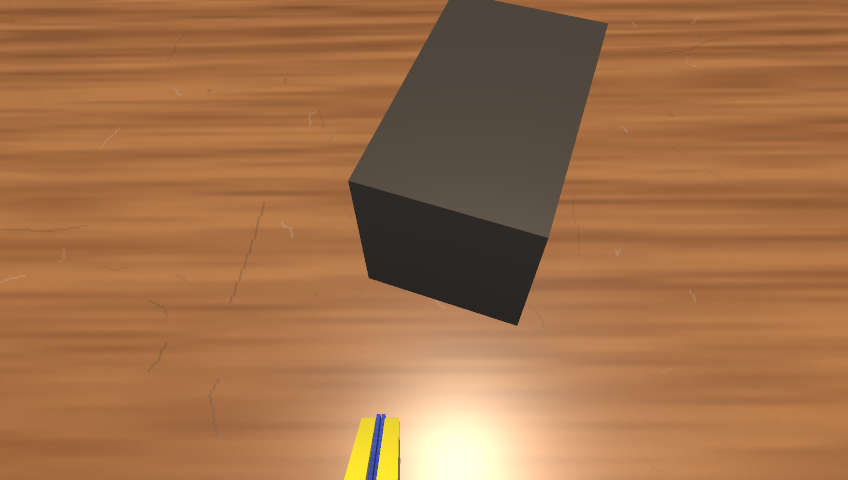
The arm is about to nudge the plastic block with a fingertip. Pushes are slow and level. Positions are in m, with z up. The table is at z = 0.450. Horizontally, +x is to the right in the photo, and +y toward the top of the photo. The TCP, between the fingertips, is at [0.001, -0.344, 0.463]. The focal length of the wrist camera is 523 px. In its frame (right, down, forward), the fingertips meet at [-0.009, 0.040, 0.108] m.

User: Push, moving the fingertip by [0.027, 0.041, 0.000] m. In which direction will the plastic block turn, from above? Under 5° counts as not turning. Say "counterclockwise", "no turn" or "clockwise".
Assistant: counterclockwise

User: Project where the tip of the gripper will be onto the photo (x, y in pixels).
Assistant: [499, 260]

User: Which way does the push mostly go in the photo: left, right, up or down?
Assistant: up
